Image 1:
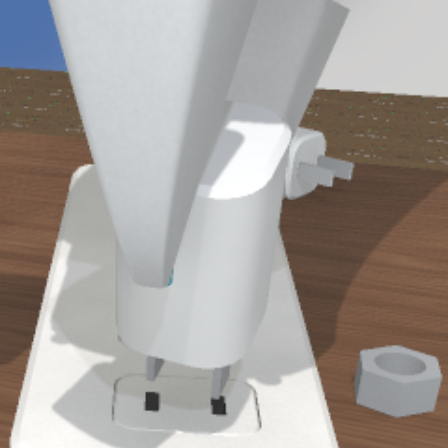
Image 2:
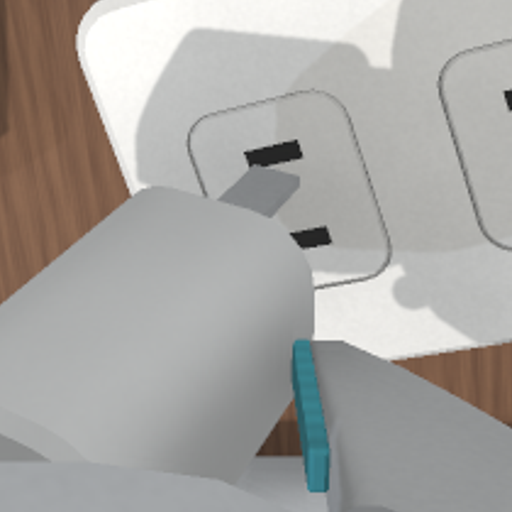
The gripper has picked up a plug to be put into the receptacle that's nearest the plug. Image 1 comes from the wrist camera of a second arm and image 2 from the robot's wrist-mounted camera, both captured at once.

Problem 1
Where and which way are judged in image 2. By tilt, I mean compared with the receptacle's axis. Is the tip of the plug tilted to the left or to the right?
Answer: The tip is tilted to the right.

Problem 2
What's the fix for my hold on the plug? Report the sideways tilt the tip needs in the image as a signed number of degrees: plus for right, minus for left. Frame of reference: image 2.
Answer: -16°

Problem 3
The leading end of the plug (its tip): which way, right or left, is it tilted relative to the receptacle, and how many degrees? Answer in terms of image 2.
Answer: Right, 16°

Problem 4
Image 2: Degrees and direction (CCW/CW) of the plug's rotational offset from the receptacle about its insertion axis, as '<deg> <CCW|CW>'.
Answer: 19 CW

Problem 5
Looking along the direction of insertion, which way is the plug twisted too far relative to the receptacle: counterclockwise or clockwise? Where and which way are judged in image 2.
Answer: clockwise

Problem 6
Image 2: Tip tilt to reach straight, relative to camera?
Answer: 8° away from the camera.
